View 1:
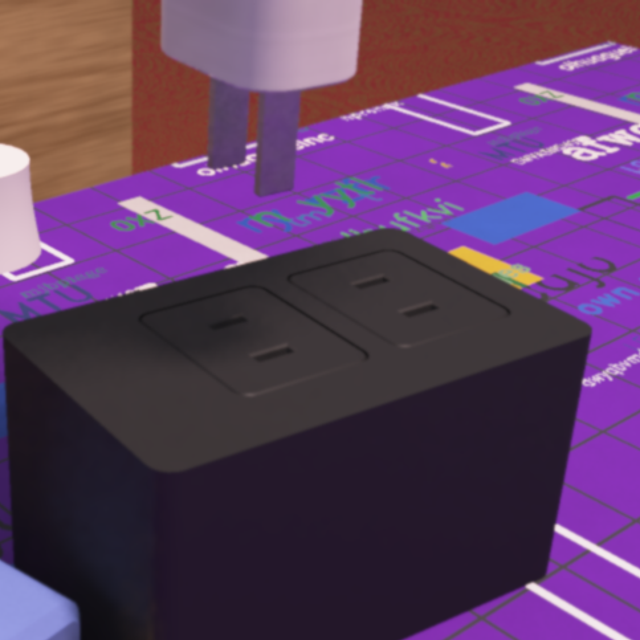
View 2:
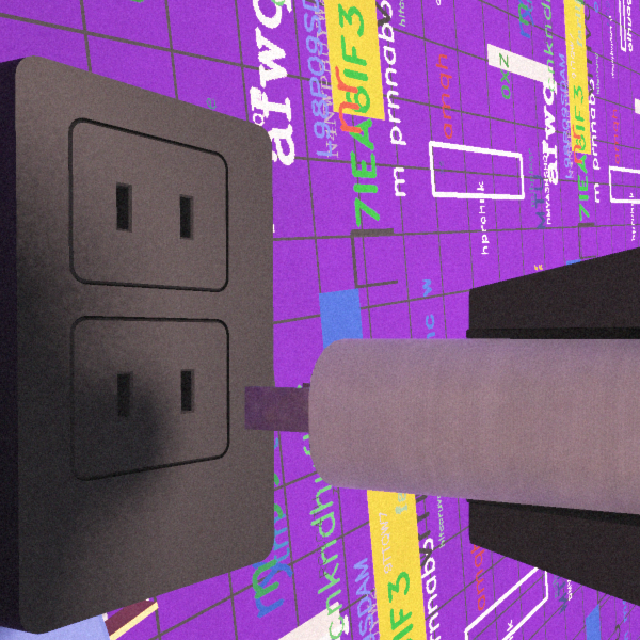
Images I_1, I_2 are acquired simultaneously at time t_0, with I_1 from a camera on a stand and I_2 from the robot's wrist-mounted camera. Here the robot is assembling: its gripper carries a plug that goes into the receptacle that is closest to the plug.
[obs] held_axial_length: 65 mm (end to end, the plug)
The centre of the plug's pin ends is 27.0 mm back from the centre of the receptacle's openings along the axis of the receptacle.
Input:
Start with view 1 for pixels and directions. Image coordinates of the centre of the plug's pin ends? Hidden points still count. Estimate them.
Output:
(249, 179)
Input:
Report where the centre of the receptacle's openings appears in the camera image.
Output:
(250, 336)
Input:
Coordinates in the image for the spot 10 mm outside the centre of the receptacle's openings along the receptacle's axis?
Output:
(253, 280)
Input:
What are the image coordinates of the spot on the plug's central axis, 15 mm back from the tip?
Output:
(254, 84)
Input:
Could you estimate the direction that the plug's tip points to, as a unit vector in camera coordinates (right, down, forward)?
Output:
[-0.01, 0.87, 0.49]
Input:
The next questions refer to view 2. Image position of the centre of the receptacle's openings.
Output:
(157, 393)
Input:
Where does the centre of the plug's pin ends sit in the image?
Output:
(276, 404)
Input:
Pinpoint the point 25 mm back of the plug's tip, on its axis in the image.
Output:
(412, 410)
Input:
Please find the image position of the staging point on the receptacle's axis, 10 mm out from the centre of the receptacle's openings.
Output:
(201, 394)
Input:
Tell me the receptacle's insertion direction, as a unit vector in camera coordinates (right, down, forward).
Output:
[-0.91, 0.00, 0.42]
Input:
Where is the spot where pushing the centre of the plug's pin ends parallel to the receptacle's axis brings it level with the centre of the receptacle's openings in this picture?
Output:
(153, 399)
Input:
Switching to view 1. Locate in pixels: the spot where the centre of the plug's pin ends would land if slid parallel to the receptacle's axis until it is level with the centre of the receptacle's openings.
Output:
(242, 335)
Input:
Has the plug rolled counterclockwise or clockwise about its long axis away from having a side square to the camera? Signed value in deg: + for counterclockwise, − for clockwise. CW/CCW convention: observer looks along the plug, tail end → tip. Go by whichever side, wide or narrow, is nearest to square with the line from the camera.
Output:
+36
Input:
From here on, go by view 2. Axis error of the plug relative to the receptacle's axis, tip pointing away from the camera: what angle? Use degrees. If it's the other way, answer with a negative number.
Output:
-1
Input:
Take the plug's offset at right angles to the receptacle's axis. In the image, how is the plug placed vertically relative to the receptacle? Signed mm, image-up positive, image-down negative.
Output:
-1.1 mm
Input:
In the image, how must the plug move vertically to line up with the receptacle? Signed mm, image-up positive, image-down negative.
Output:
+1.1 mm
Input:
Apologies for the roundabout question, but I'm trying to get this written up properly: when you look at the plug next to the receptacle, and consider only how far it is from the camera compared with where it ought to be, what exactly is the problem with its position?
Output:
It's too close to the camera
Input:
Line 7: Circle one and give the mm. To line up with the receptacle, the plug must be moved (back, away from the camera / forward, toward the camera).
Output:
Back, away from the camera, 0.9 mm
